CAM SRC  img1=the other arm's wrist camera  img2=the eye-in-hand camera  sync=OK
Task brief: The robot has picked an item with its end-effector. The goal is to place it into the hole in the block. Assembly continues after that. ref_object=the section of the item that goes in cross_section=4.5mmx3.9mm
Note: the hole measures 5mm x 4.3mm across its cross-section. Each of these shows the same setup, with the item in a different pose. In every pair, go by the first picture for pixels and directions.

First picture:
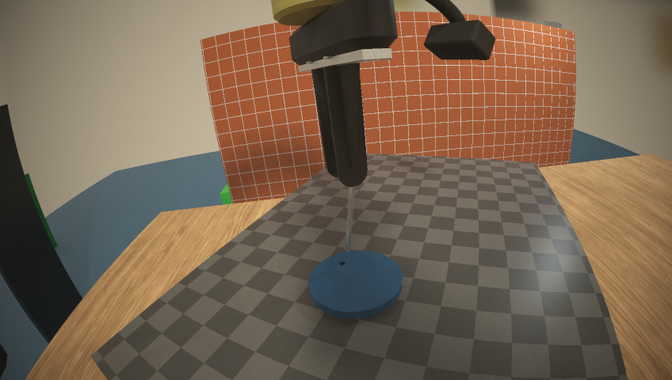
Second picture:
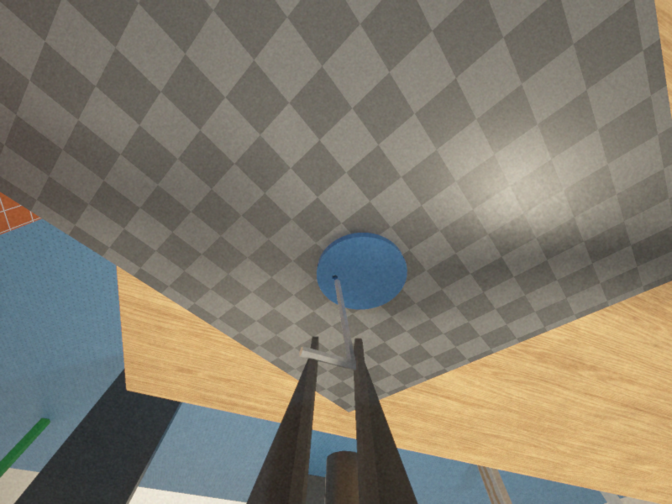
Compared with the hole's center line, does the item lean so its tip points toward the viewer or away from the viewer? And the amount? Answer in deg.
away, 4°
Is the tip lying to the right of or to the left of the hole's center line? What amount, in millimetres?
right, 5.7 mm
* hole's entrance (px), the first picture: (341, 263)
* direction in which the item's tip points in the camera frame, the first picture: [-0.03, 0.90, 0.44]

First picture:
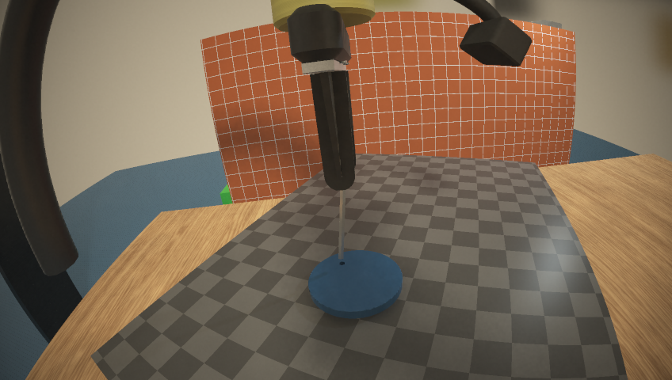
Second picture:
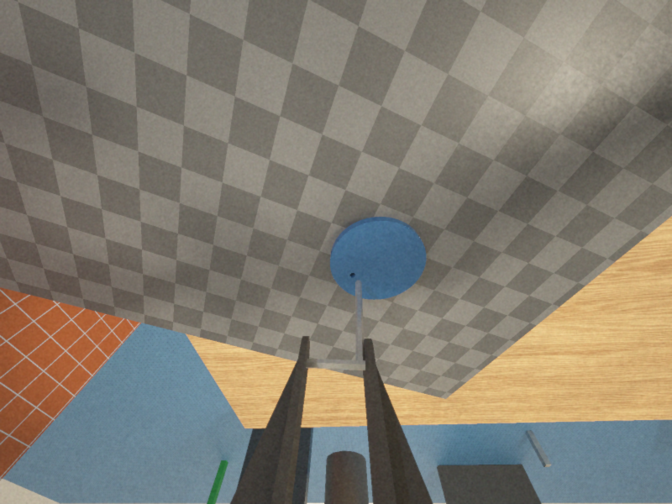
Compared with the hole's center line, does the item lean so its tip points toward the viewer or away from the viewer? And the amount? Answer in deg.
toward, 2°
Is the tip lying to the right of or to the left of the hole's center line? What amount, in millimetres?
left, 0.3 mm
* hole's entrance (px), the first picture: (341, 263)
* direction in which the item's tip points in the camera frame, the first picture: [-0.02, 0.94, 0.35]

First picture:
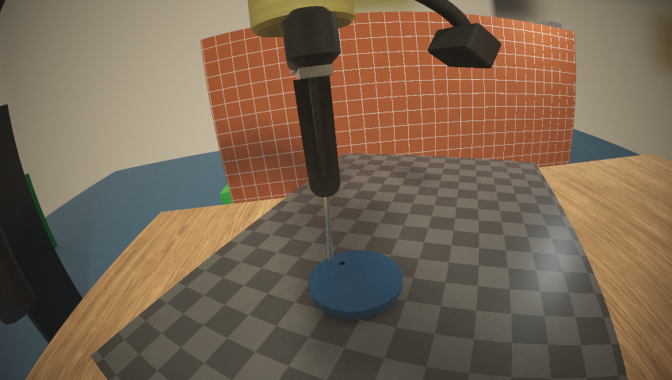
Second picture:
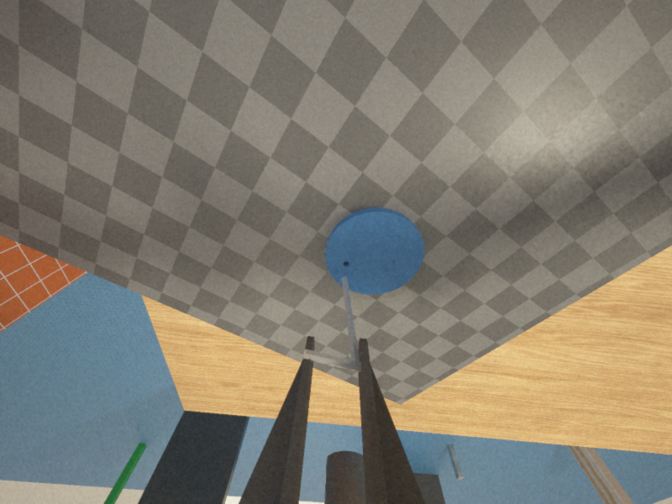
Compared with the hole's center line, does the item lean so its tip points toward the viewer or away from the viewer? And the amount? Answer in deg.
away, 3°
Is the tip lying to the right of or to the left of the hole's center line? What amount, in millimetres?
left, 9.0 mm
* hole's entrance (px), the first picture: (341, 263)
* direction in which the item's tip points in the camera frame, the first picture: [0.03, 0.90, 0.44]

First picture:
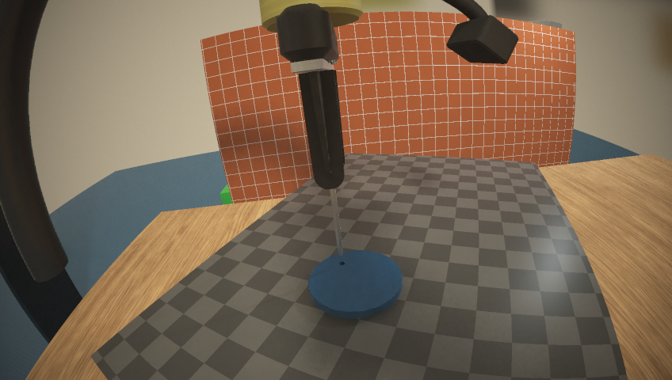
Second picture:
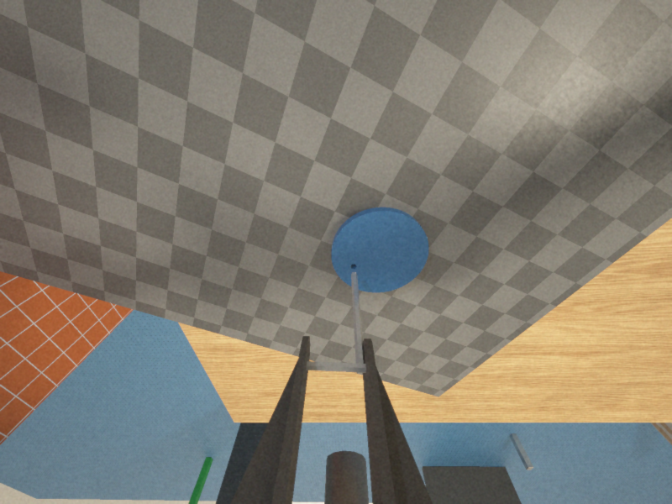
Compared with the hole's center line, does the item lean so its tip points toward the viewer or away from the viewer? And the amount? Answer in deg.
0°
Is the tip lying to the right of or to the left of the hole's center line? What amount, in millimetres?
0.0 mm
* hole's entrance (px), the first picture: (341, 263)
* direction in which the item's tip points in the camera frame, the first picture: [0.11, 0.91, 0.39]

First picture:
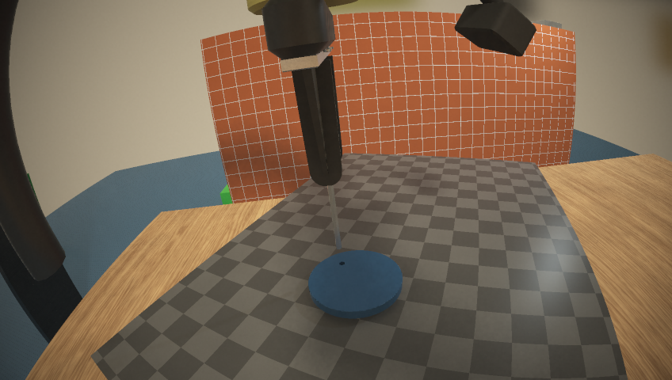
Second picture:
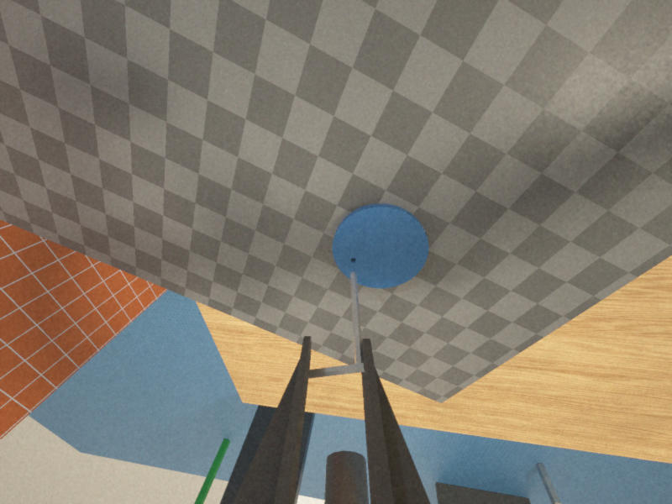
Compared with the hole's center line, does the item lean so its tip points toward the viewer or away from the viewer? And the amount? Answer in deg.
away, 7°
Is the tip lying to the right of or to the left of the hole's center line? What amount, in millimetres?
left, 0.8 mm
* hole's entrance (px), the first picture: (341, 263)
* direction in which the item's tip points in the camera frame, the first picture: [0.11, 0.86, 0.50]
